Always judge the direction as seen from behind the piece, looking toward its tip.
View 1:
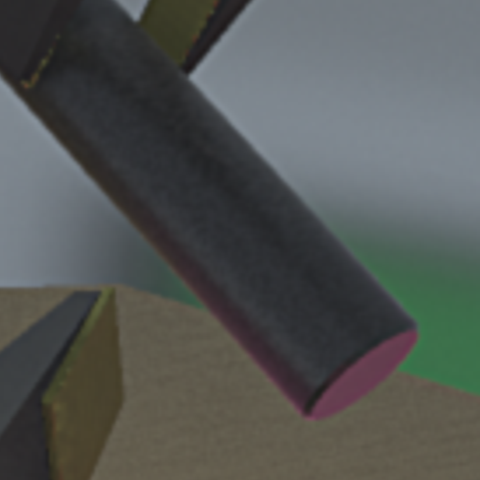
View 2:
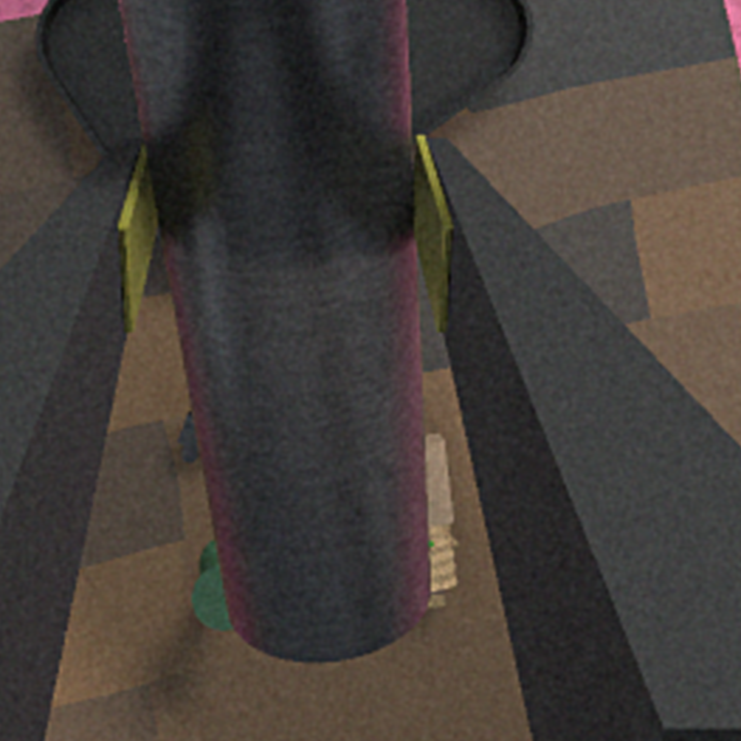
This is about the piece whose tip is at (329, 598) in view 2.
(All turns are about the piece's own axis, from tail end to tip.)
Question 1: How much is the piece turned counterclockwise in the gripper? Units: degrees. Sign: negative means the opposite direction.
6

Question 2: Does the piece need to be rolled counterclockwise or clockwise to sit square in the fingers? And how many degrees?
clockwise, 6 degrees
